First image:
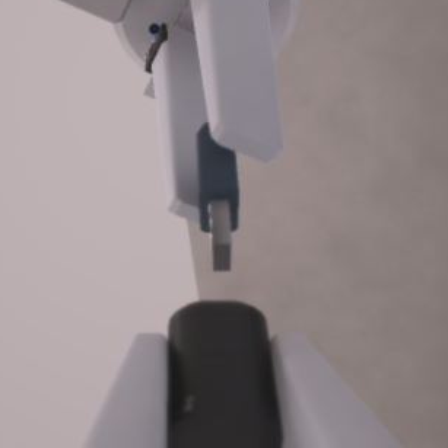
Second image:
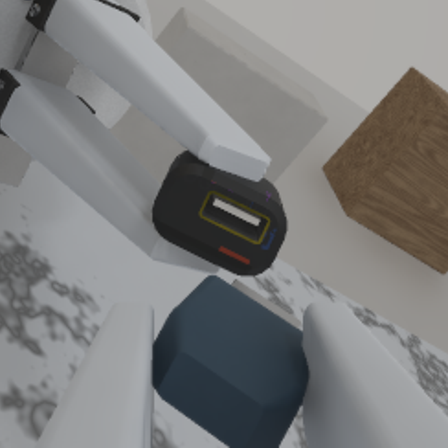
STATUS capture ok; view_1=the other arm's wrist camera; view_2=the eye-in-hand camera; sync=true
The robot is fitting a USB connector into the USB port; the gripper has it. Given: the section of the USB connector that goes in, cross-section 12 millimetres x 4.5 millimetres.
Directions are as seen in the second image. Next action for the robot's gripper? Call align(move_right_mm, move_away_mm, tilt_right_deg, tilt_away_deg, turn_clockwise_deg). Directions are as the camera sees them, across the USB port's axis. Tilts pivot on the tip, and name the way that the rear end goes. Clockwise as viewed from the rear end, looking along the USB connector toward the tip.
align(-3.5, -8.1, 11, 6, -3)
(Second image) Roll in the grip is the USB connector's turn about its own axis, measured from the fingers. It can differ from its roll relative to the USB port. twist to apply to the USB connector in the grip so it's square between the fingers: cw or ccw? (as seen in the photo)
ccw
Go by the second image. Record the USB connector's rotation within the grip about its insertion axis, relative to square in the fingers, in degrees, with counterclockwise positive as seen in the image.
-29°
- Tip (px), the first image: [221, 258]
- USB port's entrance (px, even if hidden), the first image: [203, 350]
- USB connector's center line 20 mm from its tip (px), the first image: [217, 186]
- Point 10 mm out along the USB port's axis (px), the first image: [201, 303]
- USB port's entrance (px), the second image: [234, 217]
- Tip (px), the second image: [261, 311]
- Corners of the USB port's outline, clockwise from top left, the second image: [211, 192], [268, 220], [258, 242], [200, 214]
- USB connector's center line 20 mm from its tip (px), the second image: [237, 352]
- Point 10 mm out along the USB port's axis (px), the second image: [234, 231]
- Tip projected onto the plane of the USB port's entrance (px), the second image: [255, 258]
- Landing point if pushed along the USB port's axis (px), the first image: [231, 373]
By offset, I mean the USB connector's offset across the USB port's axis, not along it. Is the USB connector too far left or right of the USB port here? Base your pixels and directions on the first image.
right
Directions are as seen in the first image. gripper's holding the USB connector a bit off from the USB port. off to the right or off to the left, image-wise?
to the right
